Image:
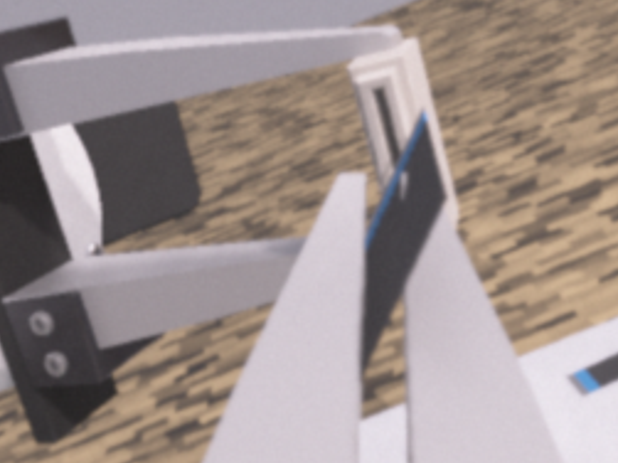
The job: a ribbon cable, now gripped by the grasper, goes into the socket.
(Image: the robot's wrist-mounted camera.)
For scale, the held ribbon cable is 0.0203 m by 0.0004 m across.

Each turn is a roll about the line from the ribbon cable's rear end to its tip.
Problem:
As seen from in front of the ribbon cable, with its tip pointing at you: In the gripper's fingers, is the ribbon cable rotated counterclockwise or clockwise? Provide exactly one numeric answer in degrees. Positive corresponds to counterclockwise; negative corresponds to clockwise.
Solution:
23.8
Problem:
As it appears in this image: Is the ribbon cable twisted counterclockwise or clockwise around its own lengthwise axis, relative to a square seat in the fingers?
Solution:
Clockwise
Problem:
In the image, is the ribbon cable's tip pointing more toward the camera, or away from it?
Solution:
Away
